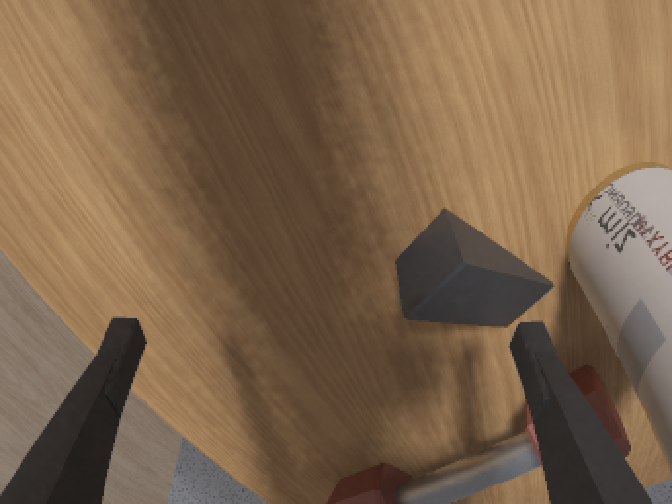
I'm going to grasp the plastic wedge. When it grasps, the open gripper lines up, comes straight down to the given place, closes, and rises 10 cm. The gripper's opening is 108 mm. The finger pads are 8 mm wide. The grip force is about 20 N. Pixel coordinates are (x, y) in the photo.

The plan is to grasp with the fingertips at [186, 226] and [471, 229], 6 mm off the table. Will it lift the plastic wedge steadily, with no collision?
No.
